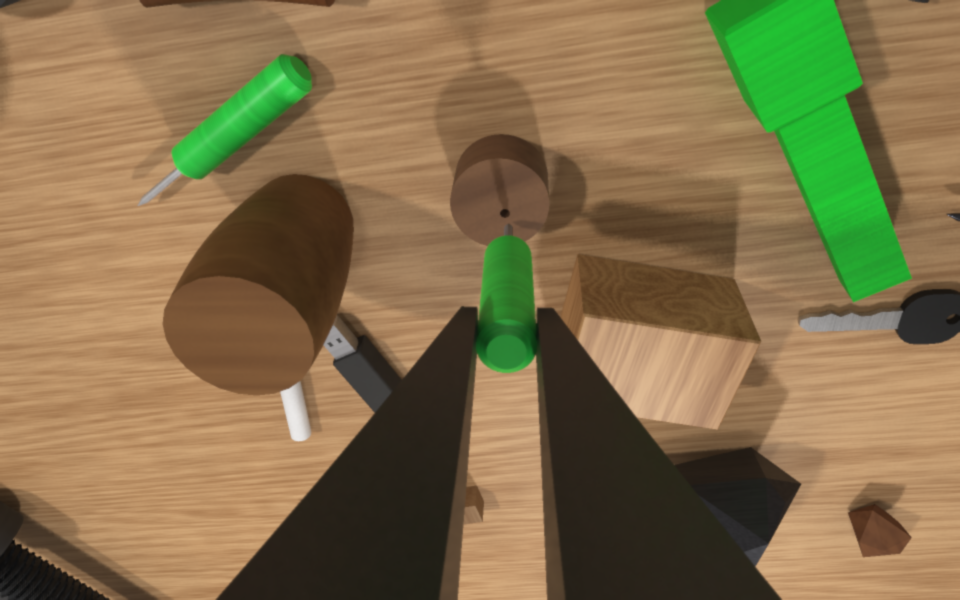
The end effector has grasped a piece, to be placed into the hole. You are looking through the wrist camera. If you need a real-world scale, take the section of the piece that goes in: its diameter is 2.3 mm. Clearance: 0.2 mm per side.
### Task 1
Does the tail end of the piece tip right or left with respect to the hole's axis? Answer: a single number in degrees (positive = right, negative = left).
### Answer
1

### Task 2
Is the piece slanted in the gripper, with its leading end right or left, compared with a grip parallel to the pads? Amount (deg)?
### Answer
0 degrees

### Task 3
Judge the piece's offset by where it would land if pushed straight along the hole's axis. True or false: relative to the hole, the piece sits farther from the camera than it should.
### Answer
True

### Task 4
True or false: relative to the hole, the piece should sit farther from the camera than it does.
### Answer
False

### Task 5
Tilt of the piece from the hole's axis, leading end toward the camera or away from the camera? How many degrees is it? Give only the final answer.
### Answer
Away, 9 degrees

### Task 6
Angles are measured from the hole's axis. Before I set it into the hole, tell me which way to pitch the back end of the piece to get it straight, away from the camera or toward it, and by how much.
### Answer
Away from the camera by 9°

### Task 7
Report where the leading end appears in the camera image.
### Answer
(508, 223)

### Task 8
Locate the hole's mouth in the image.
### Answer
(504, 213)

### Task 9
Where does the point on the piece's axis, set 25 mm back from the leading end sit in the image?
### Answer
(508, 259)

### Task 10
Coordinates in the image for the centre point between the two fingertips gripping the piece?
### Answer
(506, 325)

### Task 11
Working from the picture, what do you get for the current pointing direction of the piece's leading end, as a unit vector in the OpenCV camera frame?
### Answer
[0.04, -0.44, 0.90]

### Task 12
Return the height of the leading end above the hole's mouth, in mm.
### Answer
1.8 mm

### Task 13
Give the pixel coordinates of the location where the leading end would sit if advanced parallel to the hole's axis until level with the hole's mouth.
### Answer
(508, 220)

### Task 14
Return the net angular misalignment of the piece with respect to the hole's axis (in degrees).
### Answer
9 degrees
